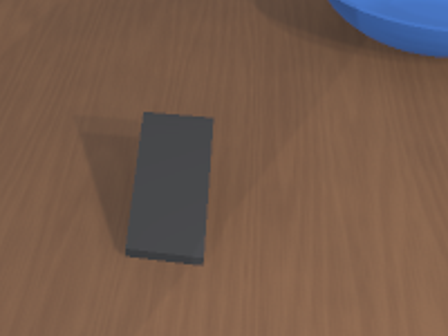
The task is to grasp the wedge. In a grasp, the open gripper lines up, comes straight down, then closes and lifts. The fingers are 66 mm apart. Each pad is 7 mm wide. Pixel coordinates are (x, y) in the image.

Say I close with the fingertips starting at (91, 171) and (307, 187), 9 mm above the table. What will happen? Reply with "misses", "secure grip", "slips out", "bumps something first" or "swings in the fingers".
secure grip
